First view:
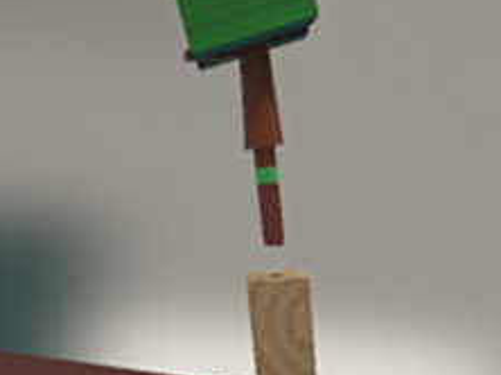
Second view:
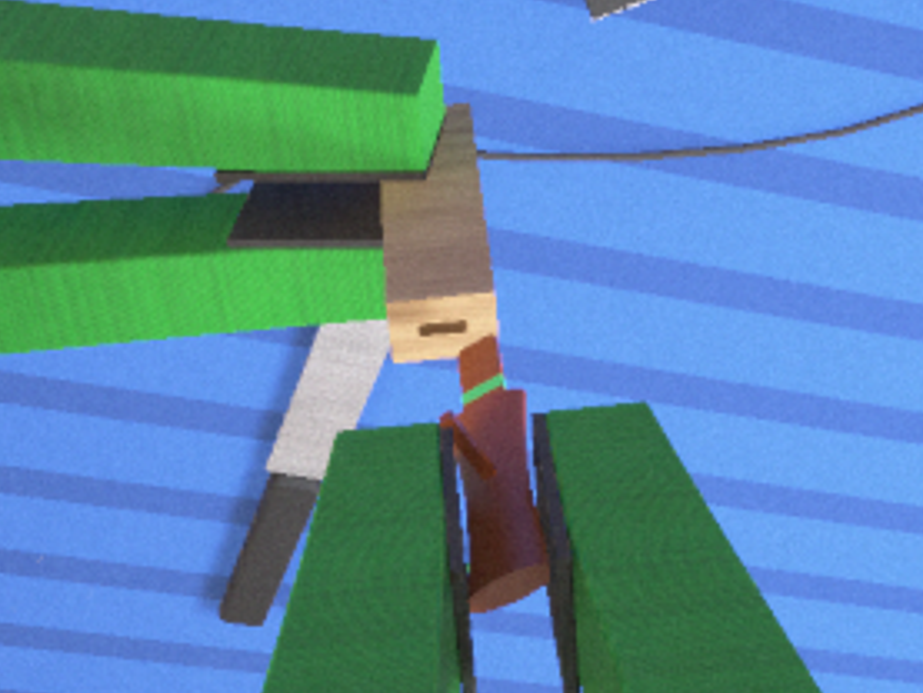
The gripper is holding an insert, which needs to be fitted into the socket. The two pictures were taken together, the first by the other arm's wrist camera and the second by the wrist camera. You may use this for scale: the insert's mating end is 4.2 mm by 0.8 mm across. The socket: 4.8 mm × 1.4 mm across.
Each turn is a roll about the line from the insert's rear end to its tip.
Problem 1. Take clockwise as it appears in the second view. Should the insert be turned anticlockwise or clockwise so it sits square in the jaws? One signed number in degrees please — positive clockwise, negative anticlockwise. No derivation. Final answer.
27
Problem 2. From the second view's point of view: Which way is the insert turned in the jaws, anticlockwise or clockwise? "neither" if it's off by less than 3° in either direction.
anticlockwise
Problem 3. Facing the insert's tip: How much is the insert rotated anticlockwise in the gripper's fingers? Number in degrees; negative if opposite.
-27
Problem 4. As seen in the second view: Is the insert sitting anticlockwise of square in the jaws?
yes
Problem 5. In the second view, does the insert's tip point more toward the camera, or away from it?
away
